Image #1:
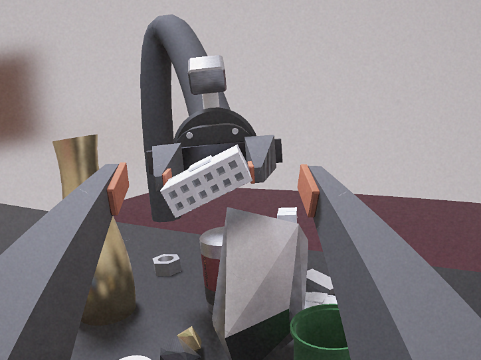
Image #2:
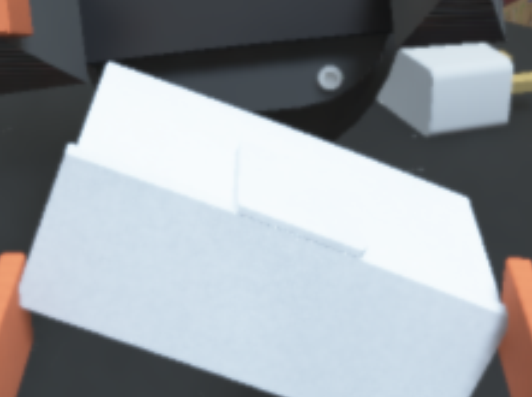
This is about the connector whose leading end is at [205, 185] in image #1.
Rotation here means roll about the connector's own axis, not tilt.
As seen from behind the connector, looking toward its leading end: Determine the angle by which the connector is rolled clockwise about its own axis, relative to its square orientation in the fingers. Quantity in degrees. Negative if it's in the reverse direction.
22
